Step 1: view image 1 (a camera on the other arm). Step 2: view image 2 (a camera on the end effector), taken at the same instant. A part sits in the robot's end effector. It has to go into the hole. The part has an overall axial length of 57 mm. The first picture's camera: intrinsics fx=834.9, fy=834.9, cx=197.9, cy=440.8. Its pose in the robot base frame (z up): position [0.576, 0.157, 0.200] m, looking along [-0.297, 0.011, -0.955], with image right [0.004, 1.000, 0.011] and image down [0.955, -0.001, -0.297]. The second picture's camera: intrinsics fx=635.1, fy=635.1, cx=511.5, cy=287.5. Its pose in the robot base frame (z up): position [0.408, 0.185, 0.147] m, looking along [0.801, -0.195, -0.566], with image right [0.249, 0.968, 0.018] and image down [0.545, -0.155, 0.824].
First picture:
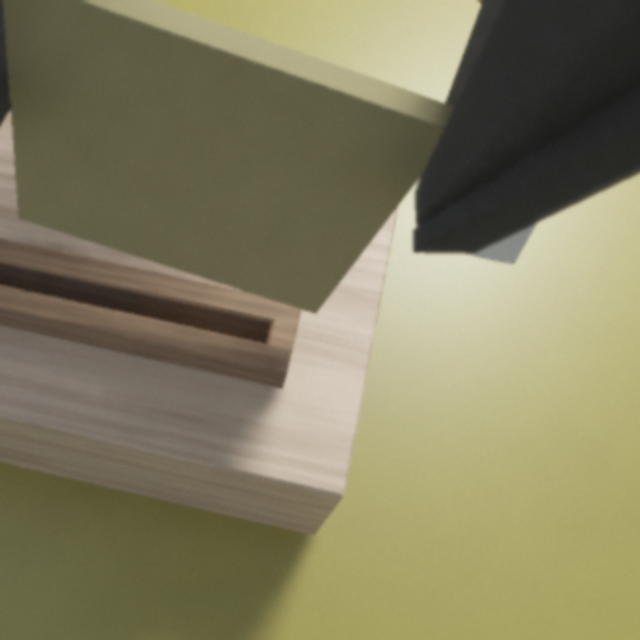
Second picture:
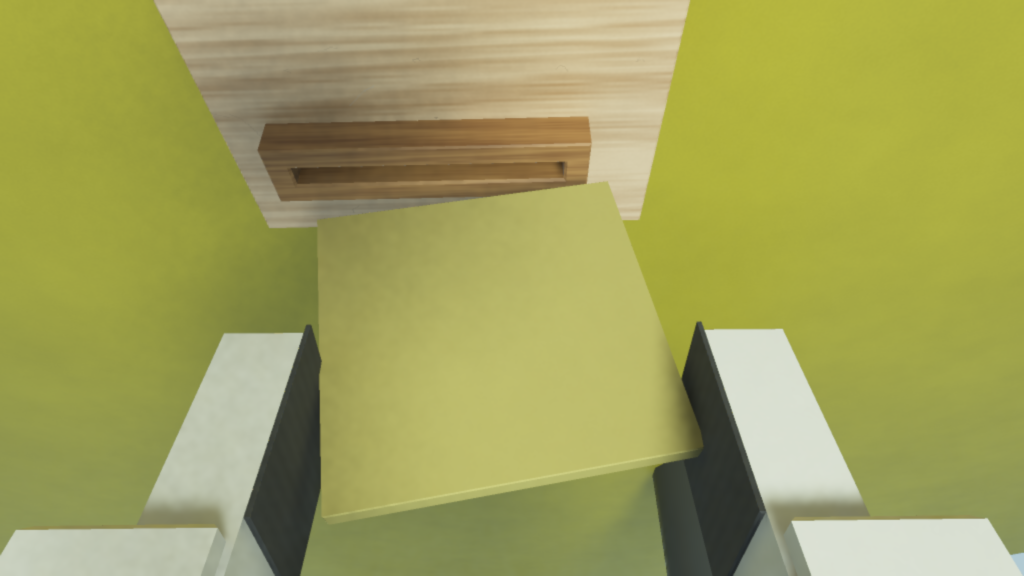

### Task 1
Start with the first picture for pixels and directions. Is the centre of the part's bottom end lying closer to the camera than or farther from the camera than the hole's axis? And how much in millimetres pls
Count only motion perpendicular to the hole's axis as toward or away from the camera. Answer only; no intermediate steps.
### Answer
Farther, 1.0 mm
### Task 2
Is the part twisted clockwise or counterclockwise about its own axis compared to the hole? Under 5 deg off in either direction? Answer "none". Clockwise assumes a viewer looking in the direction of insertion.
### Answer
none
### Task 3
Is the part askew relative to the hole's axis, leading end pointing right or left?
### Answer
Left
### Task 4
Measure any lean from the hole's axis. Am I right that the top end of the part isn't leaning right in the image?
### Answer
No
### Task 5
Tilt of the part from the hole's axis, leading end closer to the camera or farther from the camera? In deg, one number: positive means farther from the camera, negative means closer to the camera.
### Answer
3
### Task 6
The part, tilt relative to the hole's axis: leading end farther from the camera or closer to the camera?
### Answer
Farther
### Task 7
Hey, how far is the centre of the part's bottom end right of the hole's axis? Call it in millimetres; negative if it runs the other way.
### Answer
9.6
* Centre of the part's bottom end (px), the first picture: [172, 258]
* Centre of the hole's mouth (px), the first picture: [126, 300]
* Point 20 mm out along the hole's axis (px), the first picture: [117, 248]
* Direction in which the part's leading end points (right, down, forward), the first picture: [-0.17, 0.25, 0.95]
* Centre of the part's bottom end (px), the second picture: [466, 205]
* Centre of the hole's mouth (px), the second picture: [428, 174]
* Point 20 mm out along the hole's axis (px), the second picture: [423, 247]
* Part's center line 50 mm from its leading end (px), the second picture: [512, 444]
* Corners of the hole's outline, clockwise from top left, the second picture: [290, 169], [564, 163], [563, 179], [296, 185]
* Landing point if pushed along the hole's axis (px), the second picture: [467, 159]
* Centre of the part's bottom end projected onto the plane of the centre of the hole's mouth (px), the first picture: [173, 291]
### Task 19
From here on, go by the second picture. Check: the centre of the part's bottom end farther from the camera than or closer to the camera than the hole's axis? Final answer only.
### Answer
Closer
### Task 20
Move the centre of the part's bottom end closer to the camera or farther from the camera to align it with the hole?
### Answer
Farther
